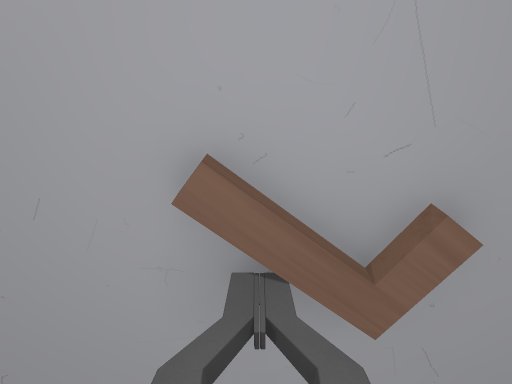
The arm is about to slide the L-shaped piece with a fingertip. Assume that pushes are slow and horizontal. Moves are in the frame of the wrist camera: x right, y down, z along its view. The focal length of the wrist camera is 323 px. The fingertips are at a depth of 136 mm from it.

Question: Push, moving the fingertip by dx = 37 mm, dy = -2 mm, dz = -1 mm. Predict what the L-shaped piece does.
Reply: It slides, and turns counterclockwise by about 15° (seen from above).

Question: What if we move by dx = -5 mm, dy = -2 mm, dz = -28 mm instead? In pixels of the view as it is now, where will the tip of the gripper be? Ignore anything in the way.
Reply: [246, 300]
